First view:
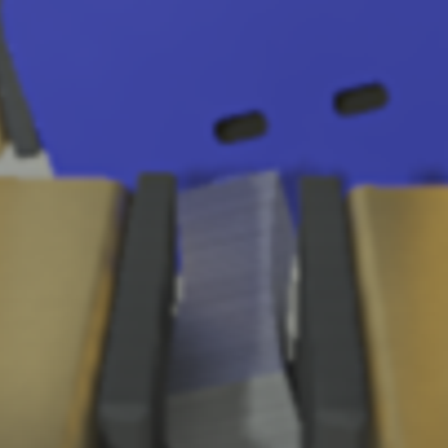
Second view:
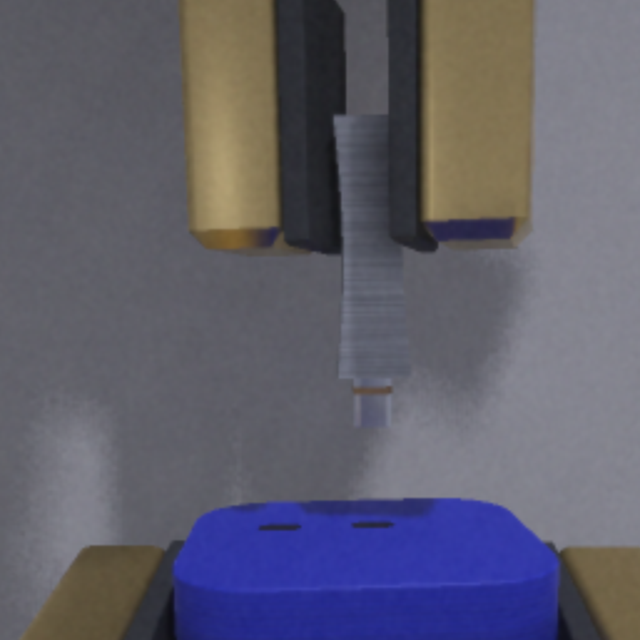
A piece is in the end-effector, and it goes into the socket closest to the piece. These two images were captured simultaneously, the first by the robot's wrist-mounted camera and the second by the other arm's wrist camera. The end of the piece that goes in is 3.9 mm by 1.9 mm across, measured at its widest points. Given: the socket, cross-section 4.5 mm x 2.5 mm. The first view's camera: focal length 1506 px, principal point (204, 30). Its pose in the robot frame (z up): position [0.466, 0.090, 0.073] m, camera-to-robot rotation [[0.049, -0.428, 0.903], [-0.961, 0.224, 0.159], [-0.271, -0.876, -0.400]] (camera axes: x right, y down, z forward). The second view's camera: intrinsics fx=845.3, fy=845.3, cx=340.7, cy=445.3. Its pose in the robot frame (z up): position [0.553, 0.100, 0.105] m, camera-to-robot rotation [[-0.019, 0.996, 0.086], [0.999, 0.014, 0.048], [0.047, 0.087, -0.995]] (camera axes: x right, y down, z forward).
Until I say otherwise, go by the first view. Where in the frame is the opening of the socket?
(240, 128)
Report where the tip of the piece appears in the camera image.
(237, 186)
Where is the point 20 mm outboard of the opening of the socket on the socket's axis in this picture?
(238, 252)
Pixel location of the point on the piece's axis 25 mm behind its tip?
(233, 384)
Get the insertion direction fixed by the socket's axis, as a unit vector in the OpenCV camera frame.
[0.03, -0.35, 0.94]
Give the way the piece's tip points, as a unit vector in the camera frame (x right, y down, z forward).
[0.03, -0.35, 0.93]
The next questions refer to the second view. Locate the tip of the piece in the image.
(373, 426)
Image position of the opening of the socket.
(373, 524)
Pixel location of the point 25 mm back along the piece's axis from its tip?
(370, 169)
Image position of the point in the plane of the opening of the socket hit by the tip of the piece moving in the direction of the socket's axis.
(374, 525)
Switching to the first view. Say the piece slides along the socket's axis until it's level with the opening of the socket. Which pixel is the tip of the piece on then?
(239, 127)
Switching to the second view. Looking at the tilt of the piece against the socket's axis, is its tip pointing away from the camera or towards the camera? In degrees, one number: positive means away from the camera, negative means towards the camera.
0
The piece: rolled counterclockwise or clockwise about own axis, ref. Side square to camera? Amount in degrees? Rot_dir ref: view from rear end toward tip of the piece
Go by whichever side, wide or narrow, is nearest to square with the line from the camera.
Unclear from this view: somewhere between 20 deg clockwise and 10 deg counterclockwise. A closer look or another angle would help.
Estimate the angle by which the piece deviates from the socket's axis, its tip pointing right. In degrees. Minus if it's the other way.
0
